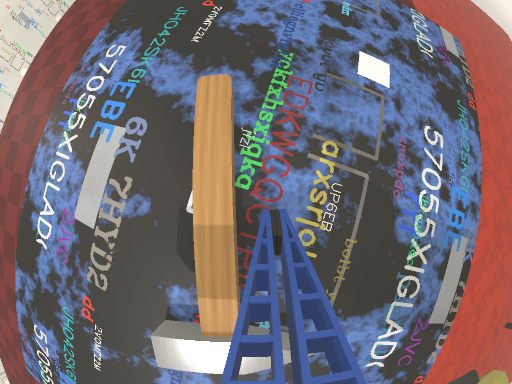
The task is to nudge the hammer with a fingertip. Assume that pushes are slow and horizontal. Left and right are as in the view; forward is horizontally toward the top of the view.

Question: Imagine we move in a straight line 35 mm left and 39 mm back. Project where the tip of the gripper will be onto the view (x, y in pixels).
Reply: [211, 286]

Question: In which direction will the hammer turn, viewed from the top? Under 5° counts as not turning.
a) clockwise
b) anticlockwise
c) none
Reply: b
